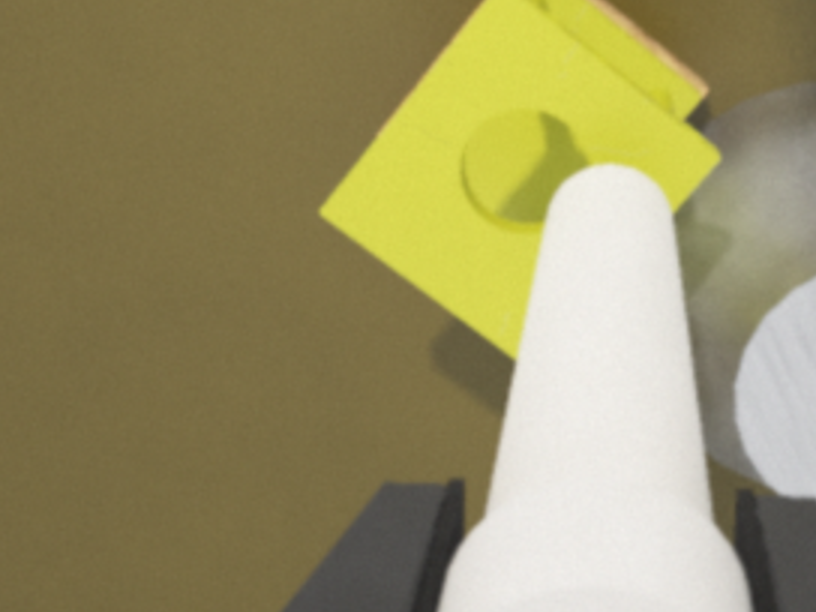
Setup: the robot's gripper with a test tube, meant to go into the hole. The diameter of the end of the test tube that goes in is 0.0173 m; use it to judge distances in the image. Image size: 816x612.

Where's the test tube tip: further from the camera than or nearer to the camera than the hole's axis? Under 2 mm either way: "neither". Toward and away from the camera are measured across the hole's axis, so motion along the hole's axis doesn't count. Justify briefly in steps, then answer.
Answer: Tip at x=609, y=223, hole at x=525, y=172
Gap along the axis ≈ 9.2 mm
Pushed straight in, it lands at x=610, y=203
Its miss has a component of 16.8 px further from the camera
Scale that way ≈ 6.57 px/mm
Offset = 16.8 / 6.57 = 2.6 mm
So: further

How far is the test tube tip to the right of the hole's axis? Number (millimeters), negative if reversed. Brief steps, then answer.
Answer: Tip at x=609, y=223, hole at x=525, y=172
Gap along the axis ≈ 9.2 mm
Pushed straight in, it lands at x=610, y=203
Its miss has a component of 89.6 px to the right
Scale that way ≈ 6.86 px/mm
Offset = 89.6 / 6.86 = 13.1 mm
So: 13.1

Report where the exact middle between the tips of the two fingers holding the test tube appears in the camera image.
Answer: x=600, y=518

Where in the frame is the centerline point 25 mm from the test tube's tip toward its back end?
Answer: x=607, y=290

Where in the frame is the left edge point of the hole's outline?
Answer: x=460, y=161

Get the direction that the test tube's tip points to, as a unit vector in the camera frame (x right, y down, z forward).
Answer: [-0.01, -0.25, 0.97]

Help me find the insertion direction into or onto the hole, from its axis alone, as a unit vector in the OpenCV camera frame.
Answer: [0.00, -0.25, 0.97]

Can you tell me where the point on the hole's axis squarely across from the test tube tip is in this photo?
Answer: x=519, y=190
